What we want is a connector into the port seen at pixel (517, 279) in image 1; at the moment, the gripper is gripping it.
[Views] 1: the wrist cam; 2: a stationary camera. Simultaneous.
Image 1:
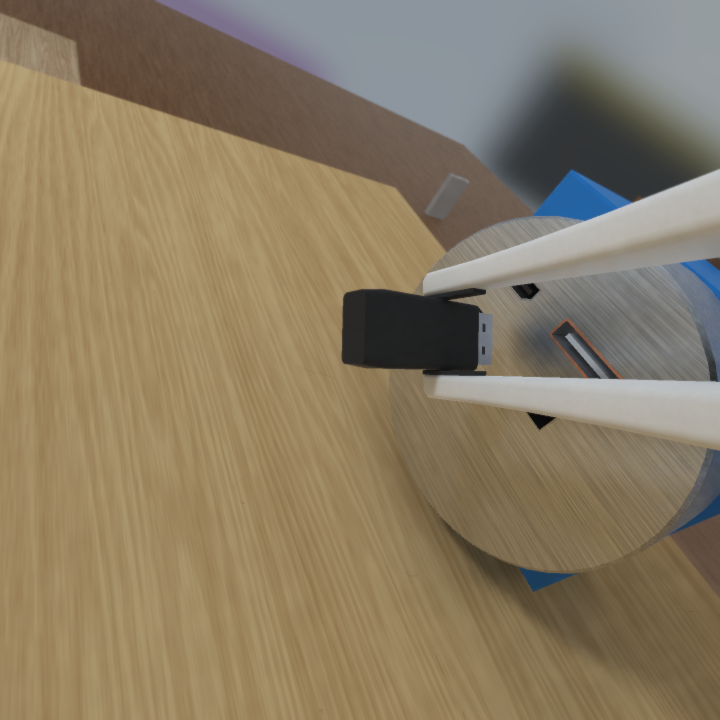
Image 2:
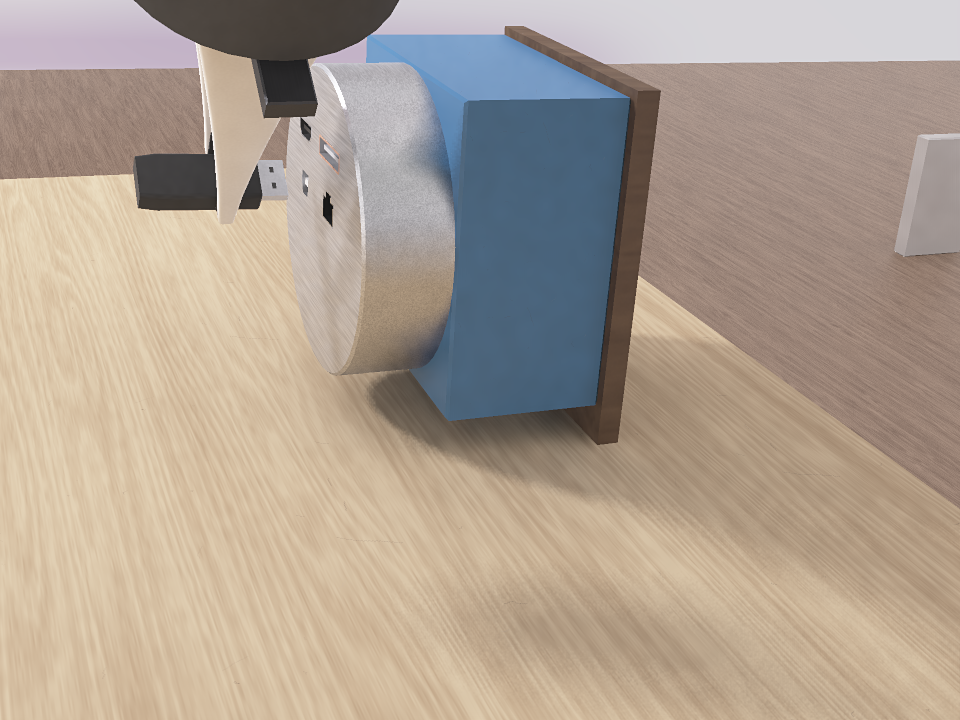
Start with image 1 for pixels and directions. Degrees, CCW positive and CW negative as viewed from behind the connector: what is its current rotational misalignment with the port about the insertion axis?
-40°
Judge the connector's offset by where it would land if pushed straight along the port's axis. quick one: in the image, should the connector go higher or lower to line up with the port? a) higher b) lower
a
